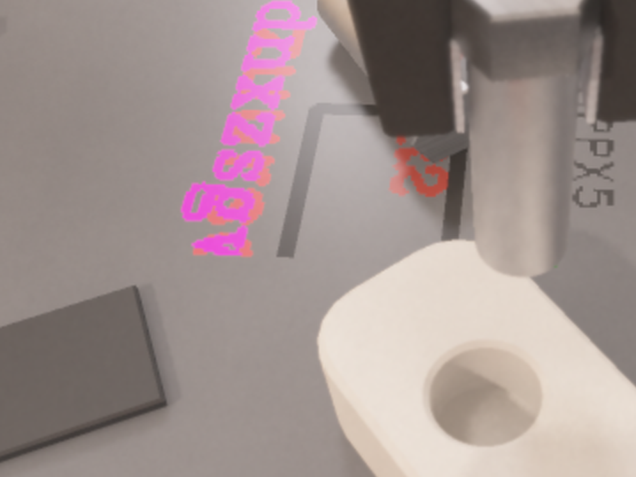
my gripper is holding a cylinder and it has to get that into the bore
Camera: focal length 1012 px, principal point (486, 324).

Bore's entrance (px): (485, 392)
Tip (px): (521, 239)
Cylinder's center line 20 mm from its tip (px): (522, 149)
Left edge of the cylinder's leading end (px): (475, 240)
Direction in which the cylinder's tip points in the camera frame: [0.02, 0.55, 0.83]
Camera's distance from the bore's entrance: 16.3 cm
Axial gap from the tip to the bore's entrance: 18.5 mm
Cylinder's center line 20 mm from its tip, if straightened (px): (522, 149)

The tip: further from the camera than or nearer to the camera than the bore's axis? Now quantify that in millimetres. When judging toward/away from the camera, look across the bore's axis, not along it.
16.5 mm further

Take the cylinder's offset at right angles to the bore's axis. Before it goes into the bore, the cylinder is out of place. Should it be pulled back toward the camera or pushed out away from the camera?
Pulled back
